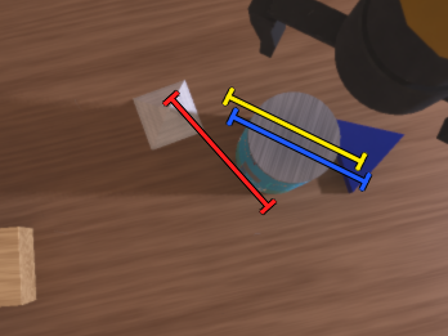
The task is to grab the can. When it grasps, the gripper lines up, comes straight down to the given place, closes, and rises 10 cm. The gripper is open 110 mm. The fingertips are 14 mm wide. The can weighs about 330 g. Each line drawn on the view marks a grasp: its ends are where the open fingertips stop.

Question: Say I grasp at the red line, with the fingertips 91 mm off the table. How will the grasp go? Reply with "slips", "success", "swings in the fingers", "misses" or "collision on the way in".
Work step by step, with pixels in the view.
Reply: Open fingertips: (171, 98) and (268, 206)
Way in: clear.
Between the pads: nothing. They close 3 mm to the side of it.
Answer: misses
